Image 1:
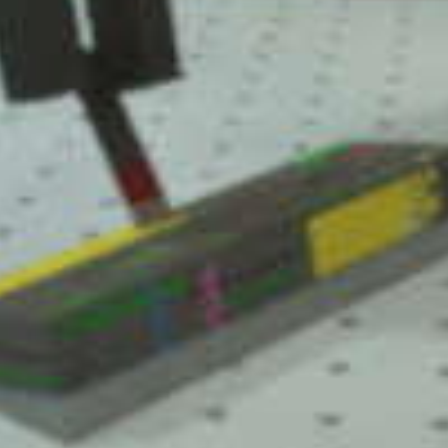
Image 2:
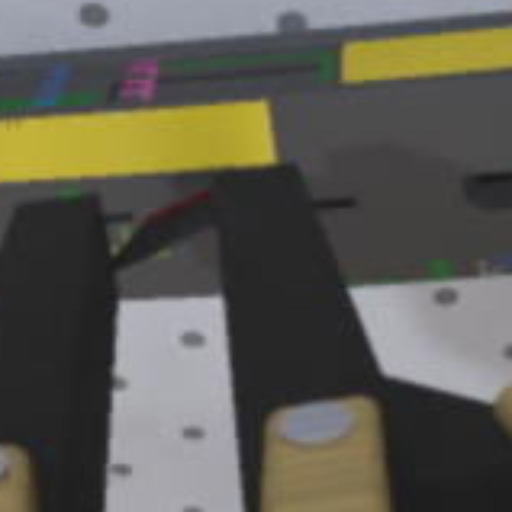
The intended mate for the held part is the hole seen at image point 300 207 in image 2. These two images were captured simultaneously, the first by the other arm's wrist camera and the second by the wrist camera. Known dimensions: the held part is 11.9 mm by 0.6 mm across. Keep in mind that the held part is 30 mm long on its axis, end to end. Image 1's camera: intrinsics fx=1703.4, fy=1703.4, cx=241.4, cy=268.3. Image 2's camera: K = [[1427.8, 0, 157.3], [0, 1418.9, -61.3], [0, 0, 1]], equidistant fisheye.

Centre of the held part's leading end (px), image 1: (157, 225)
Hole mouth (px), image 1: (224, 215)
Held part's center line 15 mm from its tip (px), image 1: (117, 137)
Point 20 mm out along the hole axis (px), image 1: (202, 91)
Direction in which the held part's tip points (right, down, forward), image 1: [0.41, 0.91, -0.02]
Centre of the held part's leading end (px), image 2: (203, 189)
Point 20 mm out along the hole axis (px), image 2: (291, 317)
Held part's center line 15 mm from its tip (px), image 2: (181, 217)
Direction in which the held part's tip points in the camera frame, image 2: [0.17, -0.02, 0.98]
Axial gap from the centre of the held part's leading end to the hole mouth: 1.3 mm
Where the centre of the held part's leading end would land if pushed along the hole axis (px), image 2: (204, 183)
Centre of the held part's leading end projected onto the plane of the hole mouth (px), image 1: (158, 233)

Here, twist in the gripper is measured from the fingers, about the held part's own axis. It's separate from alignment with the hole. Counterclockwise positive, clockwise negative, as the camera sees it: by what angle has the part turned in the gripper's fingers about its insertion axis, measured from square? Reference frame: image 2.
16.9°

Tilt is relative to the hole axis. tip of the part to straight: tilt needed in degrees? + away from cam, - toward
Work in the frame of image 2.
-21.3°

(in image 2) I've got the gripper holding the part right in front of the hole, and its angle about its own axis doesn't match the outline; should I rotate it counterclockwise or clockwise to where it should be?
Rotate it 20.2° clockwise.

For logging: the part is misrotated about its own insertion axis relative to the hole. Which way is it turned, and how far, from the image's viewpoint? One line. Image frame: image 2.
counterclockwise 20.2 degrees

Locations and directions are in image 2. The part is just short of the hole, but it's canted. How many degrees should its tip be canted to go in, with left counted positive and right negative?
+4.7°

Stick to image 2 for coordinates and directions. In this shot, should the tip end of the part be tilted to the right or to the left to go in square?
It should be tilted to the left.

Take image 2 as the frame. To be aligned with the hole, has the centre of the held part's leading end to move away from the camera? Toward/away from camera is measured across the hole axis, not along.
Yes

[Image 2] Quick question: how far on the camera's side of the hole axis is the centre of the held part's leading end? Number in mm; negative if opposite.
1.7

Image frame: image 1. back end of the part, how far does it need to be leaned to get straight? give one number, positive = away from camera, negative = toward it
-16.8°

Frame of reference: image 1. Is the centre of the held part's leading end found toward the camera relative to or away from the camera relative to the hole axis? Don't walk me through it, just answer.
Toward

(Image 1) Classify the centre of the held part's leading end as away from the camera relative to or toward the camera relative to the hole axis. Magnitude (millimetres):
3.7 mm toward
